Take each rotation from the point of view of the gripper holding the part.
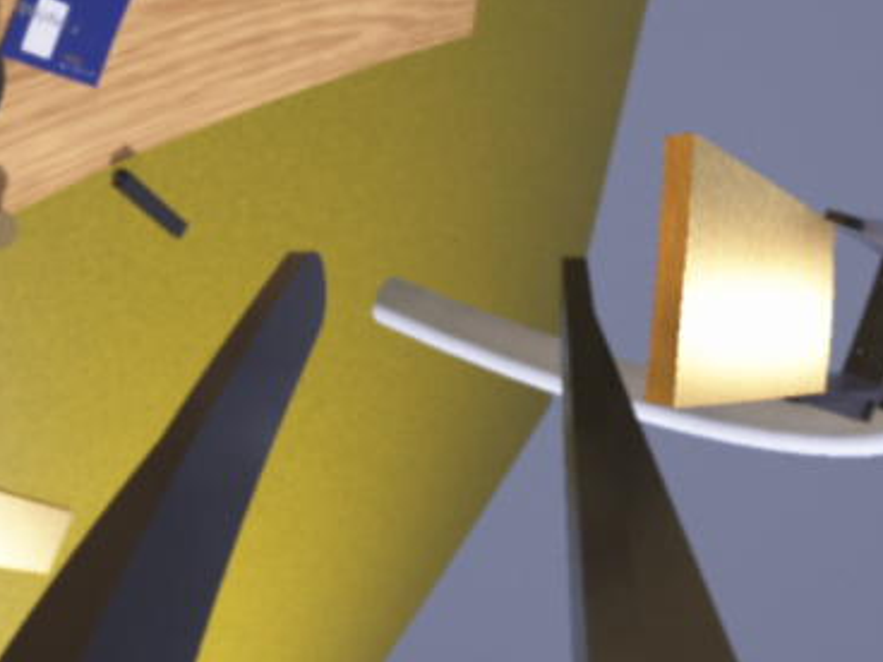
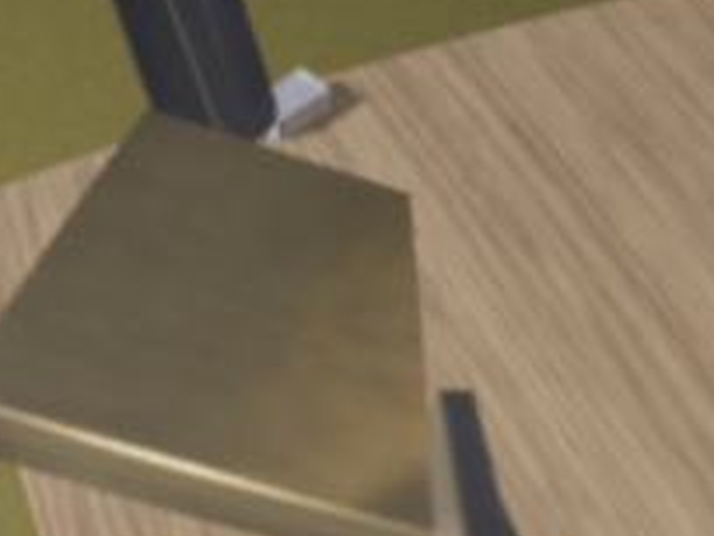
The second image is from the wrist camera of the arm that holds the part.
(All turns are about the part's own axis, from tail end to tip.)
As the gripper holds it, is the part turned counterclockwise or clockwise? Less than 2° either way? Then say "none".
clockwise

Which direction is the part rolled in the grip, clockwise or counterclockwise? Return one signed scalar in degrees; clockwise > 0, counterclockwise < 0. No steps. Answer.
18

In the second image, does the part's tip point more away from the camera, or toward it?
away
